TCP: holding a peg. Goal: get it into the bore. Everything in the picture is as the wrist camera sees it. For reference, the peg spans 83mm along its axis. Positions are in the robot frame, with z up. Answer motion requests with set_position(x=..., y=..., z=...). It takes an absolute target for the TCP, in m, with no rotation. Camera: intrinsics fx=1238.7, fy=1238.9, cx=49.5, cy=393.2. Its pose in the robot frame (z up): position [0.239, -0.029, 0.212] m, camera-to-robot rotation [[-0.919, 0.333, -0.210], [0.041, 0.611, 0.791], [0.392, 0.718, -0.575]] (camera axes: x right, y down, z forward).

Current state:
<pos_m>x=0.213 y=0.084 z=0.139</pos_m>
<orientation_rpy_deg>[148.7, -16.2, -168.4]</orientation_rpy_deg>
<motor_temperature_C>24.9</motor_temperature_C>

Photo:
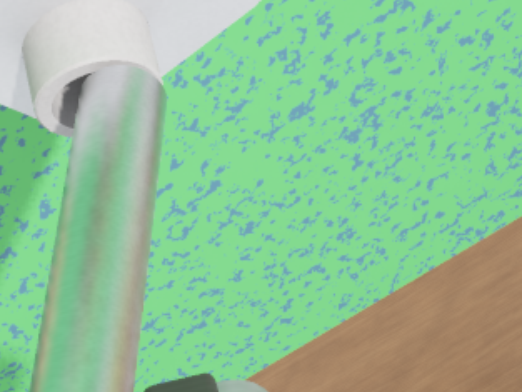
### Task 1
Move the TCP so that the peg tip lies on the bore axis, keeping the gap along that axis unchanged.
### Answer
set_position(x=0.216, y=0.087, z=0.137)

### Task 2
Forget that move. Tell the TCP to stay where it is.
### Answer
set_position(x=0.213, y=0.084, z=0.139)
